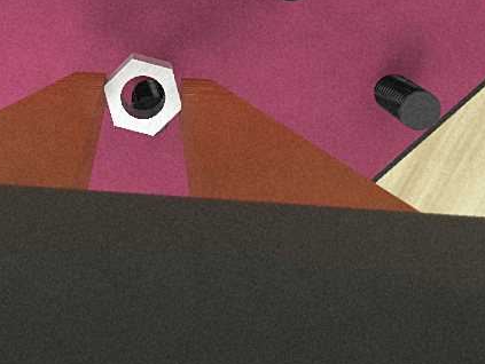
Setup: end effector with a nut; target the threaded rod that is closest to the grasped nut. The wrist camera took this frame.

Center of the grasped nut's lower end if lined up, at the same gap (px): (150, 116)
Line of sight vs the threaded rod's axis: 15 degrees
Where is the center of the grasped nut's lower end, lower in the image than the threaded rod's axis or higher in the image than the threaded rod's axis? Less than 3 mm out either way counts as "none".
Higher
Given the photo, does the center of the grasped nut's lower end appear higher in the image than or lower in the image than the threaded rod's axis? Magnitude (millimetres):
7 mm higher
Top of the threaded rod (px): (150, 116)
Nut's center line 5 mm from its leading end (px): (142, 94)
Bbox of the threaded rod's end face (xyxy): [130, 97, 170, 135]
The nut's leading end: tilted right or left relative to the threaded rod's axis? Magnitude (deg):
0 degrees
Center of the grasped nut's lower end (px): (143, 89)
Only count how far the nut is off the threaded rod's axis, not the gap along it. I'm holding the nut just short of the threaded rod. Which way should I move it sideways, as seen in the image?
Right.
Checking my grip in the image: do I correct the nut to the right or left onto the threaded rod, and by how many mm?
Right, 2 mm
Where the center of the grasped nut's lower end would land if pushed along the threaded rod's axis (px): (143, 89)
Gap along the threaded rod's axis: 0 mm
